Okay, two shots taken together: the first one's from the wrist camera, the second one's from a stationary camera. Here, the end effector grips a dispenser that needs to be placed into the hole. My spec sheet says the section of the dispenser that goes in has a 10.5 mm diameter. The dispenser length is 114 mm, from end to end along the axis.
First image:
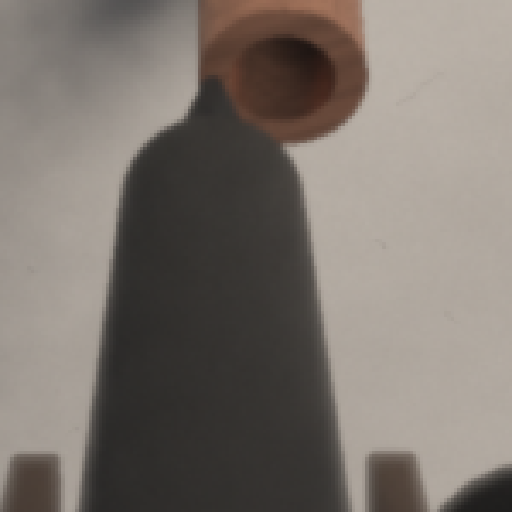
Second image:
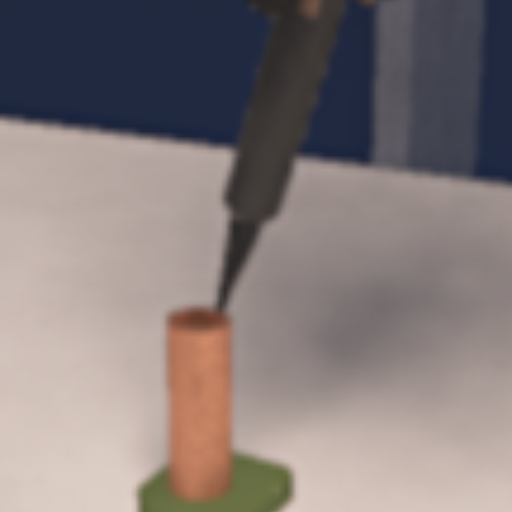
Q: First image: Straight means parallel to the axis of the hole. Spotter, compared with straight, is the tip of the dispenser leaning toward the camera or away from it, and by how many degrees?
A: Away from the camera, 22°

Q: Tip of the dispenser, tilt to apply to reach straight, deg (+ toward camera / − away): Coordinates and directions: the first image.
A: 22°

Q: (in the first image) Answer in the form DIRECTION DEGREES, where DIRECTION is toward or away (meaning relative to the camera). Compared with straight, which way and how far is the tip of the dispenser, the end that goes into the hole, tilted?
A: away 22

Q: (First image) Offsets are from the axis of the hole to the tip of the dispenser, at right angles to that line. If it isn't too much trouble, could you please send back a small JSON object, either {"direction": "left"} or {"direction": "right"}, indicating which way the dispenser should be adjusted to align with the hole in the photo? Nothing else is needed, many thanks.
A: {"direction": "right"}

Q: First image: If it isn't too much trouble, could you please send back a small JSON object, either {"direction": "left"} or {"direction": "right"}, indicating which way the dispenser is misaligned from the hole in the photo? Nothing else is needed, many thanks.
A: {"direction": "left"}
